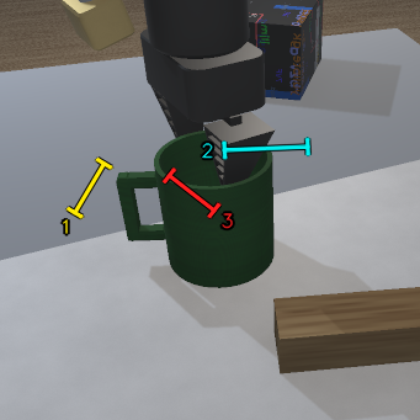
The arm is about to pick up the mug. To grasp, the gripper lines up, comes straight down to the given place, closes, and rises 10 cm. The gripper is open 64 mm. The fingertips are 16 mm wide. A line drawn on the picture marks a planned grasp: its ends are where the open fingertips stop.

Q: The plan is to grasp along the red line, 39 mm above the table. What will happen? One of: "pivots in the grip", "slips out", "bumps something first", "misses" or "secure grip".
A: secure grip
